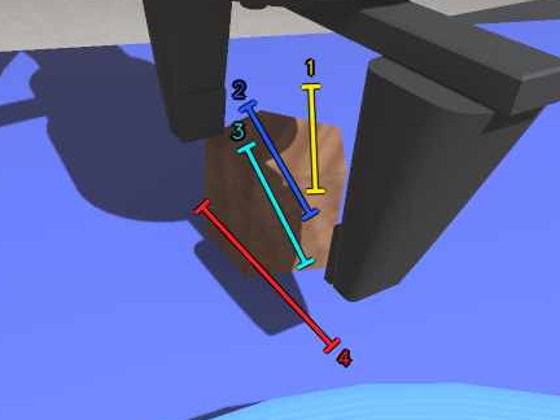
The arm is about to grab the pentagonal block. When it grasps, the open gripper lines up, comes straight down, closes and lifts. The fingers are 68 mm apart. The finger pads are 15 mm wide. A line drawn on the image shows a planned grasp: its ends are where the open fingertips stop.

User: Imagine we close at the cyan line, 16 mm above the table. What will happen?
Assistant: It's held firmly, and lifts cleanly.
